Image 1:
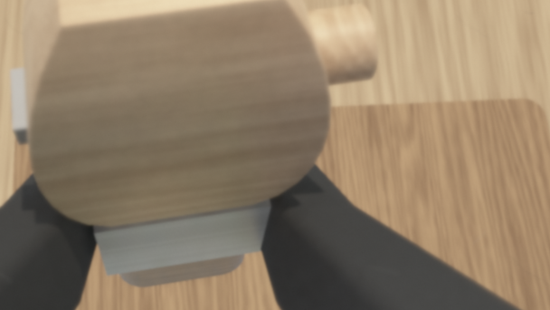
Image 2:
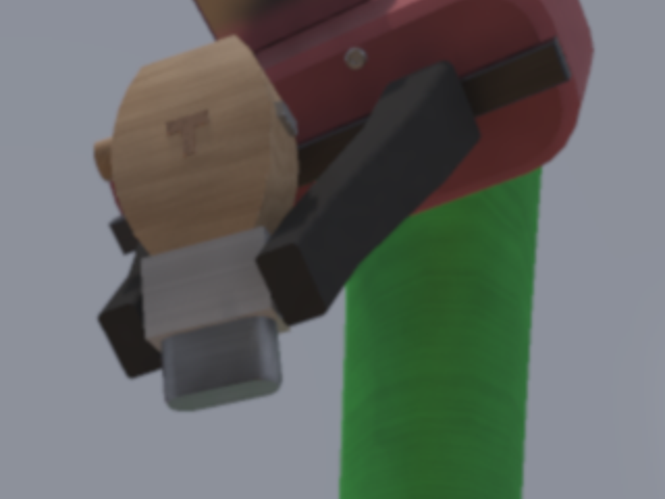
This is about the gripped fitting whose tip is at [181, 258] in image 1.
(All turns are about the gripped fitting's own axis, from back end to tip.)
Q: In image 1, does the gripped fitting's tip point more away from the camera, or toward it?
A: away

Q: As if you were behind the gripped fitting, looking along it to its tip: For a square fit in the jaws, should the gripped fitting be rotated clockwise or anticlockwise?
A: clockwise

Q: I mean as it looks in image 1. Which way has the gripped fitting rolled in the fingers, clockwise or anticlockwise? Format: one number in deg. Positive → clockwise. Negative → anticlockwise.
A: -8.9
